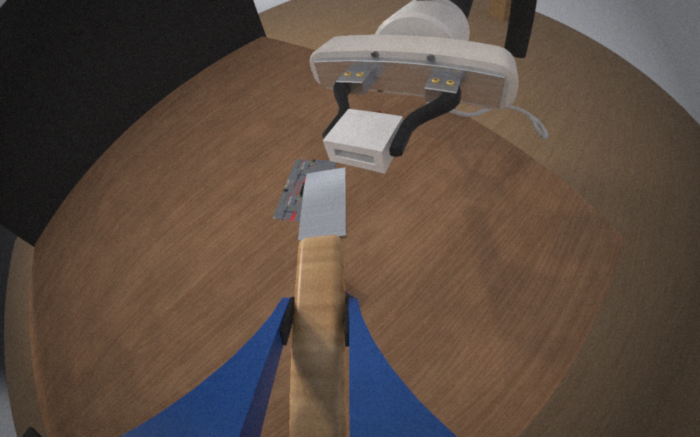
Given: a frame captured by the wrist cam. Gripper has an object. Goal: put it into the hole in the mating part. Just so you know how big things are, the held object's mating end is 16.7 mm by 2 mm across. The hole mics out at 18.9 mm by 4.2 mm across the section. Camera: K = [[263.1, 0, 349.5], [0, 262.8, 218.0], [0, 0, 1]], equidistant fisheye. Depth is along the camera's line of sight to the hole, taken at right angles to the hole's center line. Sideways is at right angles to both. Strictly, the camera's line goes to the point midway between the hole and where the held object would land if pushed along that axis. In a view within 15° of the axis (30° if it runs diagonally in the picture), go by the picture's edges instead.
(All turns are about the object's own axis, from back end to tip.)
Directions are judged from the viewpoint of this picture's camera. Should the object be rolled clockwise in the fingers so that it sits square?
yes
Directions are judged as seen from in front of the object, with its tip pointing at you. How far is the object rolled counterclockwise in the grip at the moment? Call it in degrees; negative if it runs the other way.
-10
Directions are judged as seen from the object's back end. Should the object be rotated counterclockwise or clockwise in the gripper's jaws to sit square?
clockwise
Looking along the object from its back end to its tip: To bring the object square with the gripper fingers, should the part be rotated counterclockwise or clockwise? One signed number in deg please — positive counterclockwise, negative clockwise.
-10
